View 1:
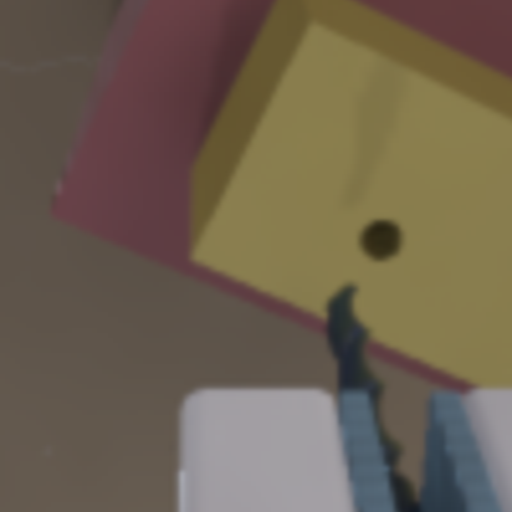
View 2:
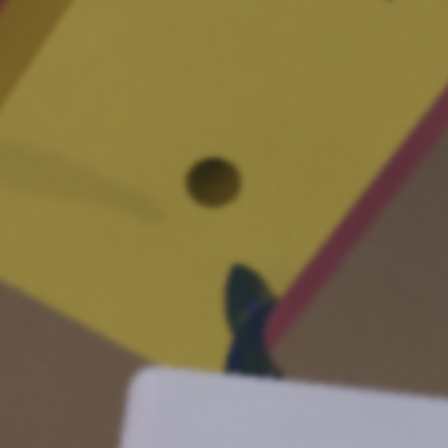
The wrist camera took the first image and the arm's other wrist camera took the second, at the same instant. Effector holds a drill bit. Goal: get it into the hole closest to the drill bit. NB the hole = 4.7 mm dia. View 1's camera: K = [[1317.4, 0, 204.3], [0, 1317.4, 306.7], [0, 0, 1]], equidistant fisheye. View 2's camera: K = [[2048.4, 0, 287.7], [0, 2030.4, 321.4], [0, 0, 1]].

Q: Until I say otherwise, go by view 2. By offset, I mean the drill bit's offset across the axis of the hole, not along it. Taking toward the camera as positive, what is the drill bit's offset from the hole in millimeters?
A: -5.4 mm

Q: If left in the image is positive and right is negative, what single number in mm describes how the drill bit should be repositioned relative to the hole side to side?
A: +2.9 mm

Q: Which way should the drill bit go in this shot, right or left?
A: It should go left.
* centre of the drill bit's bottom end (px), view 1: [341, 299]
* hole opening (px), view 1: [381, 240]
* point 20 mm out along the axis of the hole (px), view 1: [407, 316]
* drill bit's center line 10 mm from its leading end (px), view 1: [351, 340]
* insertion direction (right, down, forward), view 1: [0.00, -0.40, 0.91]
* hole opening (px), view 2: [213, 182]
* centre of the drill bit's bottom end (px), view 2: [251, 282]
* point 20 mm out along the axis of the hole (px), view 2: [213, 304]
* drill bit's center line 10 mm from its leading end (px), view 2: [253, 346]
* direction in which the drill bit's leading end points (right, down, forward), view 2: [-0.03, -0.51, 0.86]
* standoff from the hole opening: 7.3 mm
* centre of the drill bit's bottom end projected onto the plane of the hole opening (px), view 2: [249, 239]
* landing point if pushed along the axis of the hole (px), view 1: [335, 272]

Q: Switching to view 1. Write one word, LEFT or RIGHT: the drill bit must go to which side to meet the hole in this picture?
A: RIGHT
